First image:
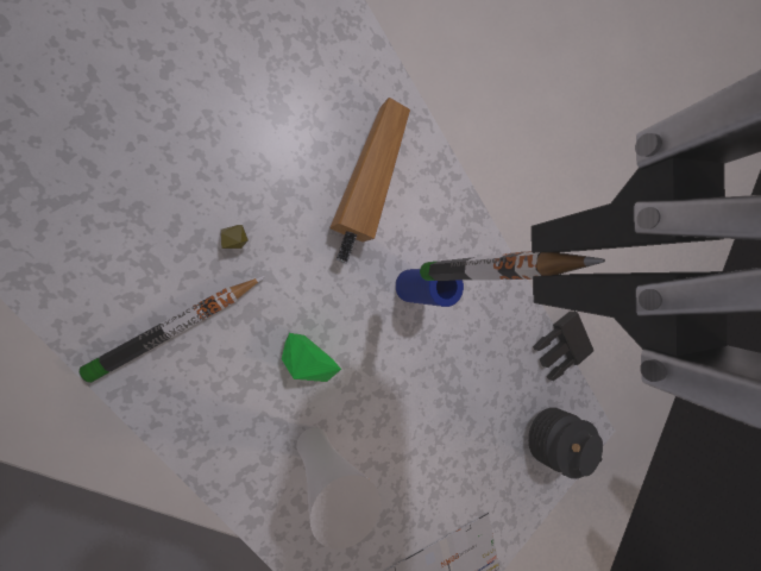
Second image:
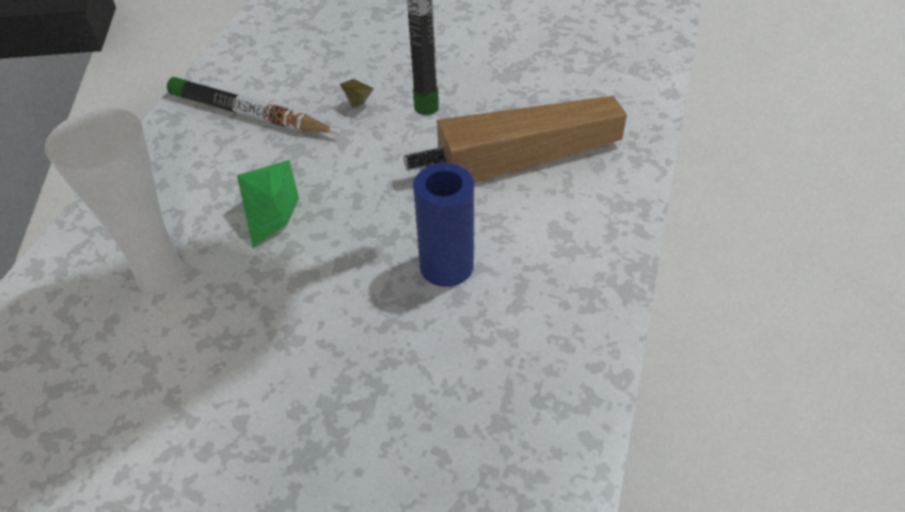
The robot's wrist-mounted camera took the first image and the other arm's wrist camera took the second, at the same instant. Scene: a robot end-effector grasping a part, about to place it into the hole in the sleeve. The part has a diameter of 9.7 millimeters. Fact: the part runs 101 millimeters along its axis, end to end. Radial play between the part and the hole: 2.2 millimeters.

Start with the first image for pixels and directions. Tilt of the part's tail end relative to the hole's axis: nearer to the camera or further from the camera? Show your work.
Leading end at x=427, y=271
50 mm back along its center line: x=486, y=267
If it were straight, that would be at x=488, y=269
The difference has a component of 2.8 px nearer to the camera
At about 2.11 px/mm, that's 2.8 / 2.11 = 1.3 mm
Its tail end leans asin(1.3 / 50) = 1° that way, so its leading end points further from the camera
Final answer: nearer
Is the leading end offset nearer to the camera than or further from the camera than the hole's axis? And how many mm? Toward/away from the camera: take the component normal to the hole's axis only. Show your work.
The first image: leading end at x=427, y=271, hole at x=447, y=287
The second image: leading end at x=426, y=109, hole at x=443, y=182
Let g be the gap along the axis, d the offset away from the first image's camera, and s the offset downward in the first image
s ≈ -8.5 mm
In the first image it looks -10.3 mm out along the axis: 0.52 g + 0.85 d + 0.03 s = -10.3
In the second image it looks 27.9 mm out along the axis: 0.72 g - 0.57 d - 0.39 s = 27.9
Solving: g = 16.7 mm, d = -22.0 mm
Final answer: nearer, 22.0 mm
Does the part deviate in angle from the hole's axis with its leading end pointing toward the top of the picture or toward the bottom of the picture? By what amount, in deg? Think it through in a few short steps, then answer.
Leading end at x=427, y=271
50 mm back along its center line: x=486, y=267
If it were straight, that would be at x=488, y=269
The difference has a component of 1.2 px toward the top of the picture
At about 2.56 px/mm, that's 1.2 / 2.56 = 0.5 mm
Its tail end leans asin(0.5 / 50) = 1° that way, so its leading end points toward the bottom of the picture
Final answer: down, 1°
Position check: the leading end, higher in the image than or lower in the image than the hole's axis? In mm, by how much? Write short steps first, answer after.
Leading end at x=427, y=271, hole at x=447, y=287
Gap along the axis ≈ 16.6 mm
Pushed straight in, it lands at x=412, y=271
Its miss has a component of 15.1 px toward the top of the picture
Scale that way ≈ 1.76 px/mm
Offset = 15.1 / 1.76 = 8.6 mm
Final answer: higher, 8.6 mm
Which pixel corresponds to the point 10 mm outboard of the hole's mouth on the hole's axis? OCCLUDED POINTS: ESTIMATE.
x=456, y=287
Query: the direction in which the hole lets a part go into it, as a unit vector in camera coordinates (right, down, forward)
[-0.37, -0.02, 0.93]
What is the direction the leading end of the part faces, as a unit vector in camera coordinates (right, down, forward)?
[-0.34, -0.01, 0.94]
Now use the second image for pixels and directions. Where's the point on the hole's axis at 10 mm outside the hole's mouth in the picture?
x=442, y=163
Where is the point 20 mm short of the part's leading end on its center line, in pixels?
x=423, y=64
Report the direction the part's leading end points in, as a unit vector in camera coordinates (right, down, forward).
[0.03, 0.67, 0.74]
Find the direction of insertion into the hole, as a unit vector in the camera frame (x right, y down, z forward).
[0.02, 0.65, 0.76]
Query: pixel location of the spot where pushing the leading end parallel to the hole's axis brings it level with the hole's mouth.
x=428, y=143
